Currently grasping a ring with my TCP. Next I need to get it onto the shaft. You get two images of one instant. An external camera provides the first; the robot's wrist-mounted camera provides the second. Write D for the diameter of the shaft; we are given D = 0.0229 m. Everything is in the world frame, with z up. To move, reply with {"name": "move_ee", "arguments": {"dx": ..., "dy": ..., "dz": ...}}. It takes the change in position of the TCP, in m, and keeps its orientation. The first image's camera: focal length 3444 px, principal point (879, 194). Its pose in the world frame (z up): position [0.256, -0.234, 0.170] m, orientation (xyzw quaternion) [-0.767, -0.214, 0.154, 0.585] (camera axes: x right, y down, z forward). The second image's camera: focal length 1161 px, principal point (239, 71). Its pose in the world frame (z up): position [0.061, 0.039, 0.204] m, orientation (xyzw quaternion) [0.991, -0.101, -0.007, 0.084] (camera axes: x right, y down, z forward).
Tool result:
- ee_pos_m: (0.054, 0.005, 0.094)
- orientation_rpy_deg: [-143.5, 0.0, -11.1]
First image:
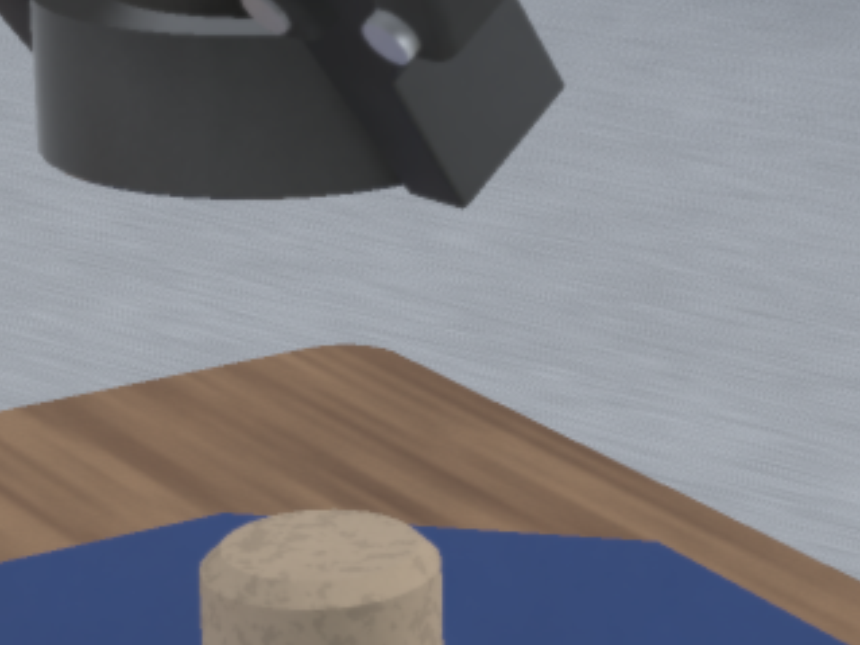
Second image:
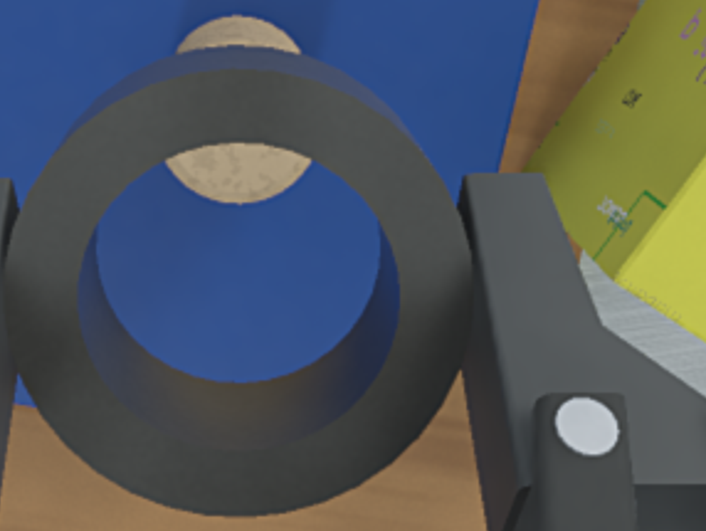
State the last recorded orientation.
[-143.5, 0.0, -11.1]

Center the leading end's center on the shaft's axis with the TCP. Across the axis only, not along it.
{"name": "move_ee", "arguments": {"dx": 0.001, "dy": 0.004, "dz": 0.000}}

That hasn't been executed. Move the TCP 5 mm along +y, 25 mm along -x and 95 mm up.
{"name": "move_ee", "arguments": {"dx": -0.025, "dy": 0.005, "dz": 0.095}}
